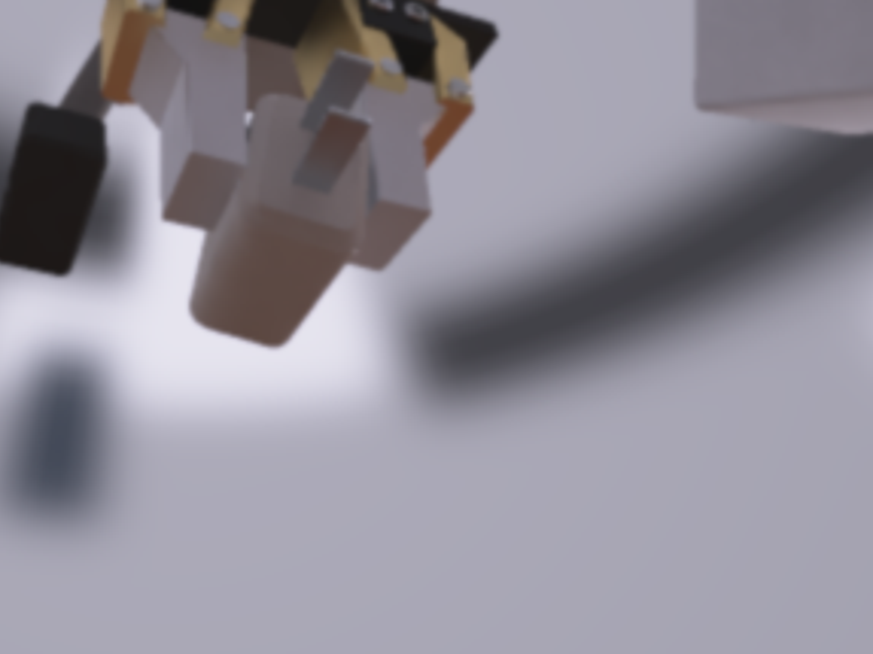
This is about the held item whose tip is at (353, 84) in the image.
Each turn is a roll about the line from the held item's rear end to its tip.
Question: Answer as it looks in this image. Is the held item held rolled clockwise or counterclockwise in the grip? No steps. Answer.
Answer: Clockwise
